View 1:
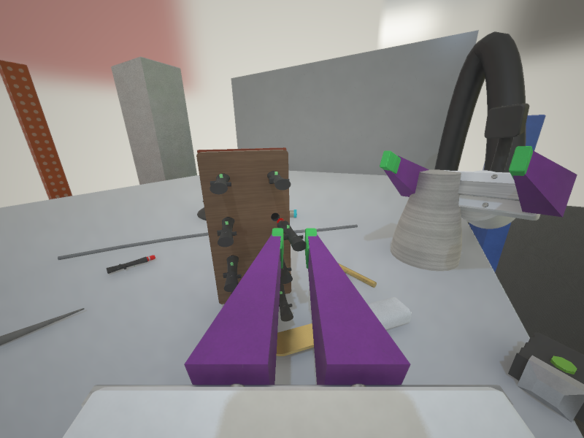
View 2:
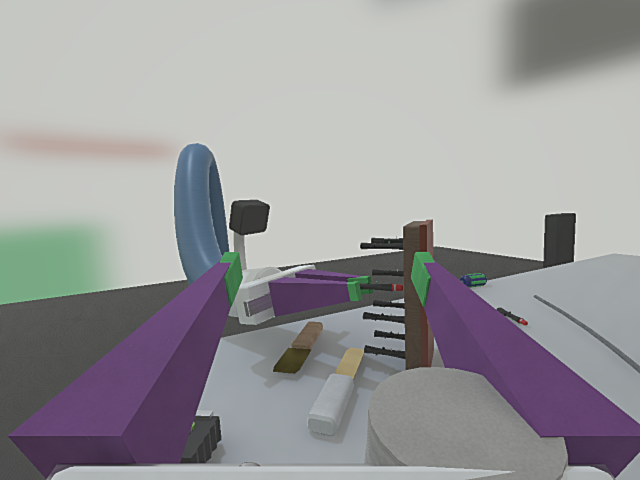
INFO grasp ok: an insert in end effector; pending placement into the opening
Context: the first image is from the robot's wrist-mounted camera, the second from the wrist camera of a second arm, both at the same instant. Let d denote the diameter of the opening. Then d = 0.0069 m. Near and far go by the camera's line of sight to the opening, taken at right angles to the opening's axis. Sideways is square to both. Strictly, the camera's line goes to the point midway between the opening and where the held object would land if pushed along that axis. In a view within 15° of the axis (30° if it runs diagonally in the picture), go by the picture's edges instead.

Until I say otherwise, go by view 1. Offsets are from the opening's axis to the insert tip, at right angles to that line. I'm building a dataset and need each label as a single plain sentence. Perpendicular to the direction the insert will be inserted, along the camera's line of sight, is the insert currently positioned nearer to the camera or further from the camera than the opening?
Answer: It is positioned further from the camera.
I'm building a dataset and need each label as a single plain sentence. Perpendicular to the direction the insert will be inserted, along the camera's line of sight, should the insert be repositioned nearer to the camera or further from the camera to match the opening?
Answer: It should be repositioned nearer to the camera.
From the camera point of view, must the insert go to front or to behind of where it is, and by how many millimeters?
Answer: To front, 4 mm
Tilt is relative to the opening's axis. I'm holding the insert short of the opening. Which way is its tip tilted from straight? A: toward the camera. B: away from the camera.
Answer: A
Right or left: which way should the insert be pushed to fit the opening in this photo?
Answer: It should be pushed to the left.
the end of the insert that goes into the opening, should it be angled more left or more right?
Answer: right
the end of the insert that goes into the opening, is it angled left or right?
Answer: left
